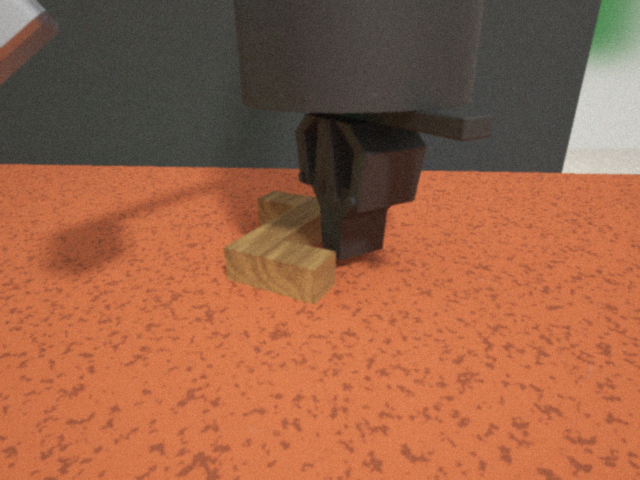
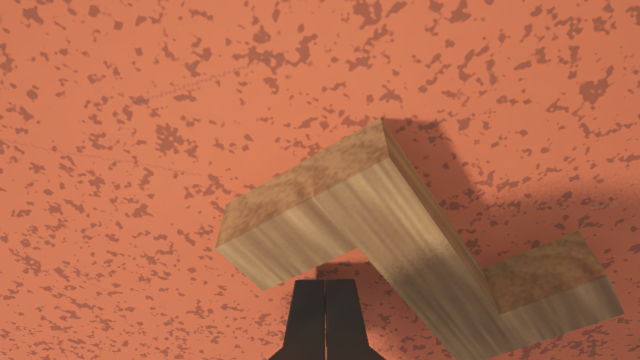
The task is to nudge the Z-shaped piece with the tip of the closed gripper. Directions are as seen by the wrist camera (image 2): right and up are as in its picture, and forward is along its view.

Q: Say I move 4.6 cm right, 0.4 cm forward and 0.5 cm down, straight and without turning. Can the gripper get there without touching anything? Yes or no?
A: No
